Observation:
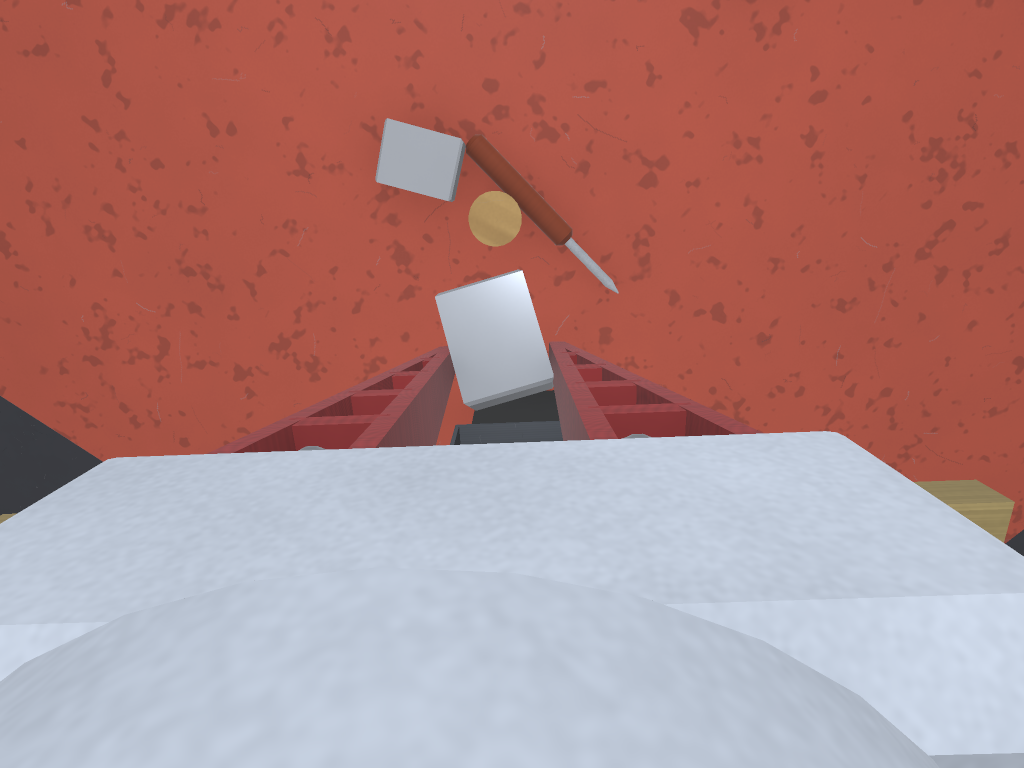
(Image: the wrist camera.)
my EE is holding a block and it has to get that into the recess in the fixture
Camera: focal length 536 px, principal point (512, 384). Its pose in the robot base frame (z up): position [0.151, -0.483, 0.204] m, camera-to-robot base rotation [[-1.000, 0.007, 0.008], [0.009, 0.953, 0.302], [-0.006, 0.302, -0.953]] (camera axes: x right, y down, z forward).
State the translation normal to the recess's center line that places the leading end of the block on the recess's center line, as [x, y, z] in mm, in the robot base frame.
[-0.1, 0.0, 9.5]
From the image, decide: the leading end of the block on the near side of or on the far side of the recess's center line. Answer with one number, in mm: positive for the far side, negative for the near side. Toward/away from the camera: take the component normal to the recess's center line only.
9.5
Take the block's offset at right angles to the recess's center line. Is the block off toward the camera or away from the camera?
away from the camera
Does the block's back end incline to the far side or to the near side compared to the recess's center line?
Far side
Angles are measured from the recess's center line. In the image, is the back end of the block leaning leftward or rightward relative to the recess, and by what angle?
Leftward, 13°
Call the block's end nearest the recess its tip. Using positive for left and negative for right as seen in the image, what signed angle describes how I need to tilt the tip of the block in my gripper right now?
13°
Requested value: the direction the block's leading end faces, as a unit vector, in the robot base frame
[-0.27, 0.86, 0.43]
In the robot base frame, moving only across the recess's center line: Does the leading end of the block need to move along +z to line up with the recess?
Yes
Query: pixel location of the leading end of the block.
(512, 397)
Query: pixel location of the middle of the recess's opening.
(513, 438)
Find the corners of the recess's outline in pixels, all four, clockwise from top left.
(459, 425), (568, 421), (576, 453), (450, 458)
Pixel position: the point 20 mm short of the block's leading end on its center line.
(492, 328)
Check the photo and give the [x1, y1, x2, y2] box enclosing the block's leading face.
[468, 382, 552, 410]
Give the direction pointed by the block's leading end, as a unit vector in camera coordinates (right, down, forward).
[0.27, 0.95, -0.15]
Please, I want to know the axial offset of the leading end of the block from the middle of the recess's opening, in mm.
8.2
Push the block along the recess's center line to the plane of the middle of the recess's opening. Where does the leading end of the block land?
(513, 425)
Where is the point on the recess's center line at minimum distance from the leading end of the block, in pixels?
(512, 409)
